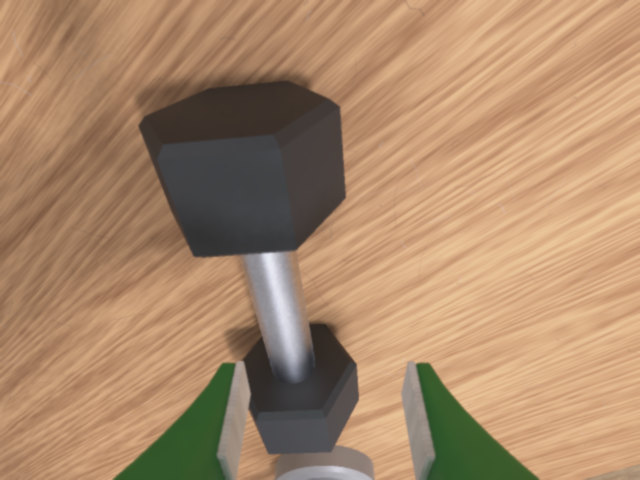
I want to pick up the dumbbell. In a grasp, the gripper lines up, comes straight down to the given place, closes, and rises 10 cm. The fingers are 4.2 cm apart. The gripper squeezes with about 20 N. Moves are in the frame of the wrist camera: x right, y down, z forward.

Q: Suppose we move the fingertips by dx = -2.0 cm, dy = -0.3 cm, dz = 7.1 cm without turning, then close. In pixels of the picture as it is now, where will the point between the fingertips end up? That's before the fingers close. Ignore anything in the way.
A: (278, 314)

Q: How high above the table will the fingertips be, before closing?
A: 4.0 cm

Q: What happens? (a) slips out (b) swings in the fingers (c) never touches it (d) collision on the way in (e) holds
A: a

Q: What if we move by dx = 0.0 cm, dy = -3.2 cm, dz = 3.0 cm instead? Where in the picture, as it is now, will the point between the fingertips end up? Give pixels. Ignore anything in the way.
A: (324, 255)

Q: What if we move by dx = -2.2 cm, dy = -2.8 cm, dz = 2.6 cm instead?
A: (258, 265)

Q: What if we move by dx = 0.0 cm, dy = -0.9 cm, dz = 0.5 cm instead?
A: (325, 338)

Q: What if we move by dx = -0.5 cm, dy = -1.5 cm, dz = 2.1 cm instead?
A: (309, 308)

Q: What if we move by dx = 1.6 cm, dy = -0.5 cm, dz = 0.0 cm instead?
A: (386, 359)

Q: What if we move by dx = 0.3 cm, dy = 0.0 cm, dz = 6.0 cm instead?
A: (330, 327)

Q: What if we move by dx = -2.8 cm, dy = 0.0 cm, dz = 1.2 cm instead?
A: (230, 363)
